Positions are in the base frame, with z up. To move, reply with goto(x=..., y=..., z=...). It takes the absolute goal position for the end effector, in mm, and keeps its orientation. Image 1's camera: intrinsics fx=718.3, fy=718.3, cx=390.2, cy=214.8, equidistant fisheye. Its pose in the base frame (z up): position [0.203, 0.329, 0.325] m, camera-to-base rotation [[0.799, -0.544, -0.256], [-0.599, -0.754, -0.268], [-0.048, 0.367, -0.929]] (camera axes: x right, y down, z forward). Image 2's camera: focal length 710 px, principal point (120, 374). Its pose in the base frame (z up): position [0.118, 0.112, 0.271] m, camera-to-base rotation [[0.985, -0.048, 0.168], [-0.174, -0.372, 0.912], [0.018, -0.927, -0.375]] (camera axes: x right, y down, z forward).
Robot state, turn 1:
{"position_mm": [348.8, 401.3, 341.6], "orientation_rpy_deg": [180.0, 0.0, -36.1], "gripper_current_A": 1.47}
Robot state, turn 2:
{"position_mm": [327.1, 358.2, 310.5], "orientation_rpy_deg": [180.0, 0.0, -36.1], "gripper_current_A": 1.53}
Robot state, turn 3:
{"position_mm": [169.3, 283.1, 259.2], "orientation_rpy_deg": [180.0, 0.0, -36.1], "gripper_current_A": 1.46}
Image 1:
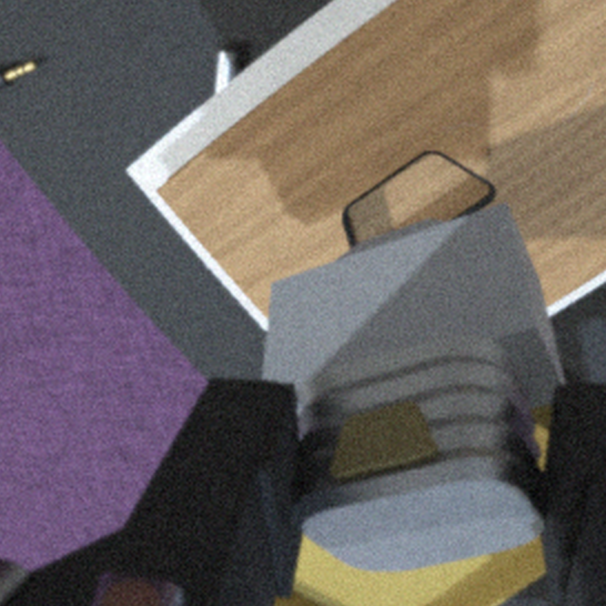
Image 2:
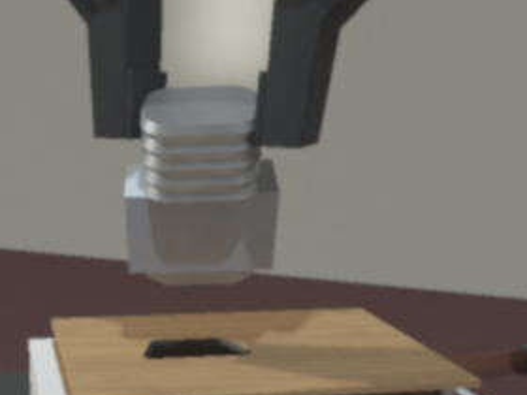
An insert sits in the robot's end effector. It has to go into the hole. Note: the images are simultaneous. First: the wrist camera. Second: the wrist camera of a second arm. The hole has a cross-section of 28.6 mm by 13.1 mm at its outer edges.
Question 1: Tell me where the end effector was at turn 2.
[327.1, 358.2, 310.5]

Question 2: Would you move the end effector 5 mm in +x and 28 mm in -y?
goto(x=174.3, y=255.1, z=259.2)
